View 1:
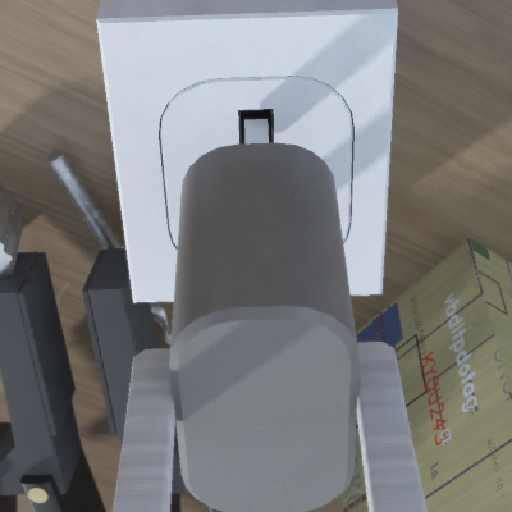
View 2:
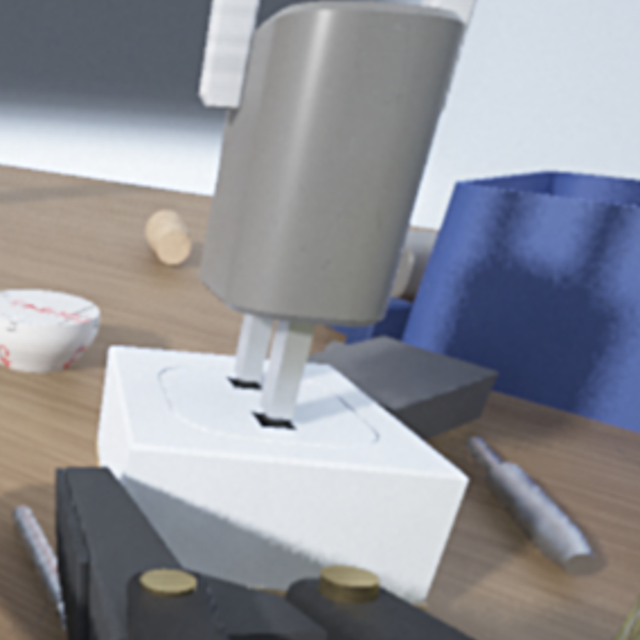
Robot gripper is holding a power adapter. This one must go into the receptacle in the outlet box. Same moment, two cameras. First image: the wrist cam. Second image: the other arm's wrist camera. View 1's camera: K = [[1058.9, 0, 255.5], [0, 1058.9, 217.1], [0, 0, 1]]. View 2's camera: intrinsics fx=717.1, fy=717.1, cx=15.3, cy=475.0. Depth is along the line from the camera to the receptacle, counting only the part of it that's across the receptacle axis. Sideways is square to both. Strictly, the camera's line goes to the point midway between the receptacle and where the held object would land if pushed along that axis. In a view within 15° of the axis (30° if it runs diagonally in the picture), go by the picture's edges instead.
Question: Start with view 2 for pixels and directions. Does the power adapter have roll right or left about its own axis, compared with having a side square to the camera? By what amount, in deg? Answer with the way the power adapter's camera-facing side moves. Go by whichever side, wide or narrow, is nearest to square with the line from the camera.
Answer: Right, 16°
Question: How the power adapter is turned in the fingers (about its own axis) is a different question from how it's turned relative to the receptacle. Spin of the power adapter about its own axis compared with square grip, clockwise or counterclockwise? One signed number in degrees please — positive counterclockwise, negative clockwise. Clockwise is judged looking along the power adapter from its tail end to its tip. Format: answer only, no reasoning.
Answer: 0
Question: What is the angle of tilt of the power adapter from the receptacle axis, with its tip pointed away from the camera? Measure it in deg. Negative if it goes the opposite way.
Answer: 0
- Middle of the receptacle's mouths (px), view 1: (258, 181)
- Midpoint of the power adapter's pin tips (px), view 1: (258, 184)
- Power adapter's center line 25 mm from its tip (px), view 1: (261, 271)
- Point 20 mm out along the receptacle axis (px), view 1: (260, 248)
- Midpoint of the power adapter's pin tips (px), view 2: (259, 395)
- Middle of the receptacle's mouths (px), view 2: (258, 400)
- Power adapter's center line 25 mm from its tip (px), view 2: (290, 255)
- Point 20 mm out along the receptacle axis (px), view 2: (282, 291)
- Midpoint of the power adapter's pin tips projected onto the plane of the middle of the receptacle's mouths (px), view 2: (258, 400)
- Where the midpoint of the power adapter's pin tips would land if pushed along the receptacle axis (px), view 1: (258, 181)
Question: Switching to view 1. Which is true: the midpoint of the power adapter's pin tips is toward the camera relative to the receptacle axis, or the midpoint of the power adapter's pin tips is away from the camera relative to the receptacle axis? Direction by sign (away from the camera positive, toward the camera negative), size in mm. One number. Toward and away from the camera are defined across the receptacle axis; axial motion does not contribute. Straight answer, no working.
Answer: 0.0
